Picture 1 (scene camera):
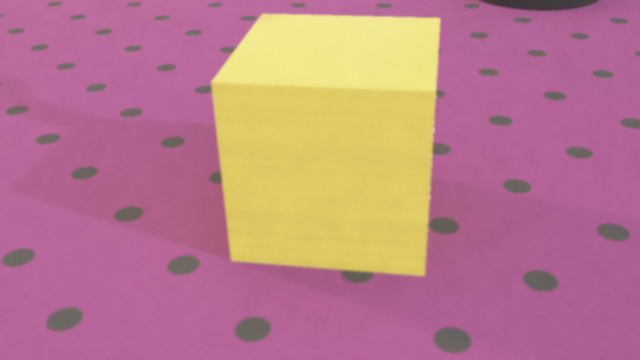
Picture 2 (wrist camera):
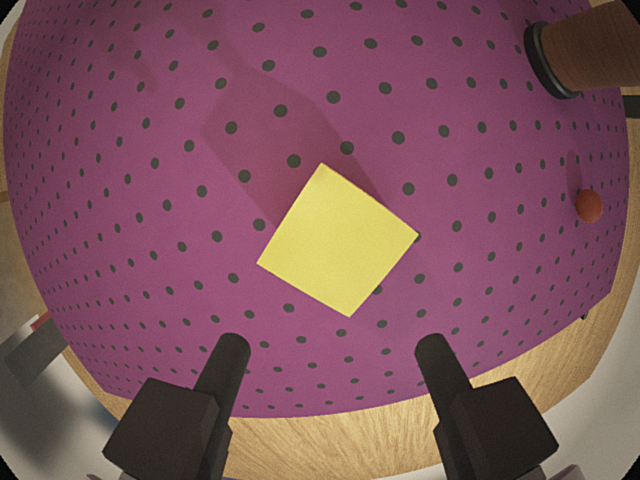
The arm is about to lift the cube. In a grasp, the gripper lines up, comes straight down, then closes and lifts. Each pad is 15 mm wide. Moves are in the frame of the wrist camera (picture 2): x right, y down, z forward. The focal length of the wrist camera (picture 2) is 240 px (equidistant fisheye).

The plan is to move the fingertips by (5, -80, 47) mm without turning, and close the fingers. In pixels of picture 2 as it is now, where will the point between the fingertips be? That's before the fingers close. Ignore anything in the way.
(337, 174)

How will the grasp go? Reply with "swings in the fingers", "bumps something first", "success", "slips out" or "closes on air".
slips out

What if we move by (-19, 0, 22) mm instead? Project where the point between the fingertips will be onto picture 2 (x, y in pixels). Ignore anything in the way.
(292, 329)

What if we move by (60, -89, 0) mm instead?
(467, 134)

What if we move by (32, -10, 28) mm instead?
(393, 304)

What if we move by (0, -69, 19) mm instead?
(332, 180)

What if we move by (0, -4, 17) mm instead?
(332, 325)

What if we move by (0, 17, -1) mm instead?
(333, 386)

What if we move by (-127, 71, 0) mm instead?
(128, 419)

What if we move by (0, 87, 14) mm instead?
(329, 458)
